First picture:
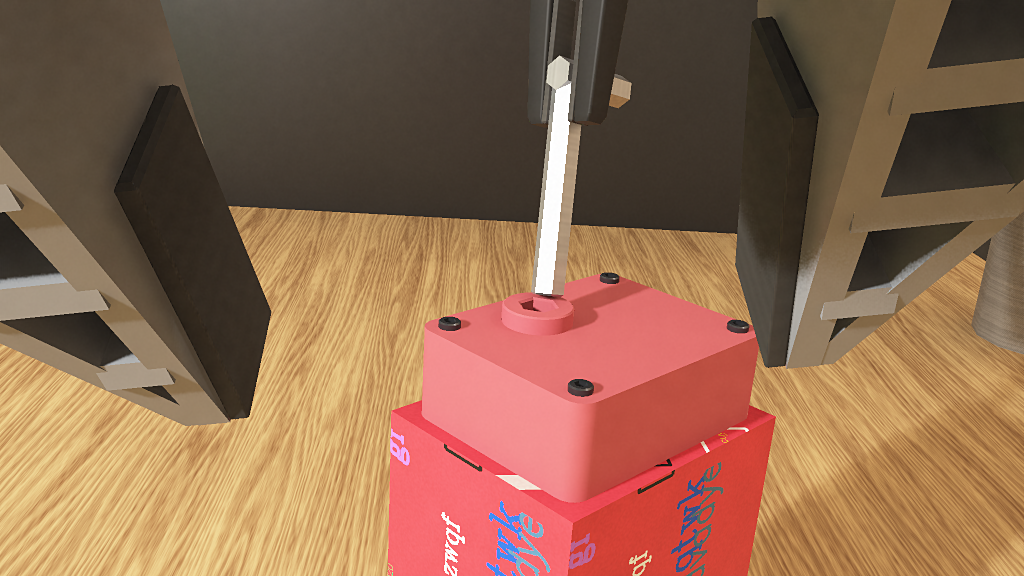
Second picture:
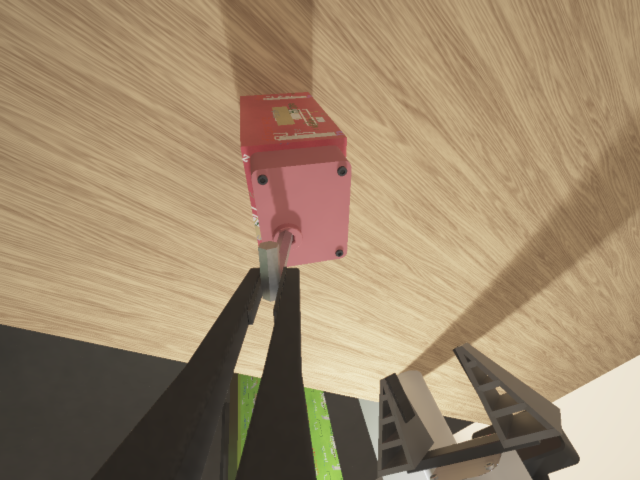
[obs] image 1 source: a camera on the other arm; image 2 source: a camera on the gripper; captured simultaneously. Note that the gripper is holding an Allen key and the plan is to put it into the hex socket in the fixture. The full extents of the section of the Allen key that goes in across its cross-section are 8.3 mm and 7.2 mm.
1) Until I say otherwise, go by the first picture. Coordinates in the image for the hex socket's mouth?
[538, 304]
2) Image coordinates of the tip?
[547, 295]
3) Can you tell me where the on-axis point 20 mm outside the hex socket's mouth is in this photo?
[544, 224]
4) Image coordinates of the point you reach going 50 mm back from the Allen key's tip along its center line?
[568, 90]
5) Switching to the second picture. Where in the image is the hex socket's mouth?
[288, 239]
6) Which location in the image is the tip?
[286, 236]
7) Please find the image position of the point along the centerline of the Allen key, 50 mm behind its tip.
[272, 282]
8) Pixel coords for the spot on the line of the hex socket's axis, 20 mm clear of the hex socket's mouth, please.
[292, 262]
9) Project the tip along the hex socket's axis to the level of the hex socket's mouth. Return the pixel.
[285, 234]
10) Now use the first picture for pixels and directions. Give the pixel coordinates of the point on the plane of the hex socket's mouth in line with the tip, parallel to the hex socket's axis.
[546, 300]
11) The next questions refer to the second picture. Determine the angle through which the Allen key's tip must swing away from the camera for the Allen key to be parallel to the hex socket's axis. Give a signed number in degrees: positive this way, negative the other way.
-16
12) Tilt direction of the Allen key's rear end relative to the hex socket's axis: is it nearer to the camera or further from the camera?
nearer
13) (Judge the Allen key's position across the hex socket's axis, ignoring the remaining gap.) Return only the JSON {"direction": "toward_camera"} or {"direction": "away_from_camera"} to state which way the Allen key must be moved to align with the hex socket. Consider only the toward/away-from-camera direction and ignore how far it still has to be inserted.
{"direction": "away_from_camera"}
